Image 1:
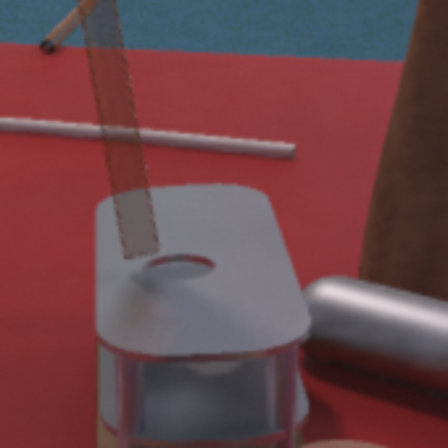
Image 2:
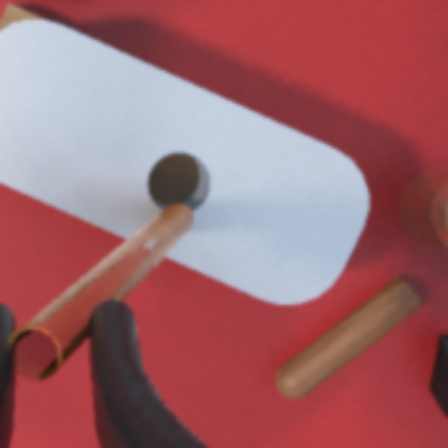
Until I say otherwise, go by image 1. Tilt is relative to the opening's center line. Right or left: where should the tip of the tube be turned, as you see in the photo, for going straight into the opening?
left

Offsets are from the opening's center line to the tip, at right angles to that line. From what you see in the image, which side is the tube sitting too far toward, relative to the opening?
The left

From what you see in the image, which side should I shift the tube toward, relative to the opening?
The right

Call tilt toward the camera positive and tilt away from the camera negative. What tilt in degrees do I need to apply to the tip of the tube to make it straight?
-14°

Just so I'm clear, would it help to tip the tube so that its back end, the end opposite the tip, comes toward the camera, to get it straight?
Yes

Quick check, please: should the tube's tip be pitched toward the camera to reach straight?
No

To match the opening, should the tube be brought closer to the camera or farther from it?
Farther

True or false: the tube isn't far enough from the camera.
True
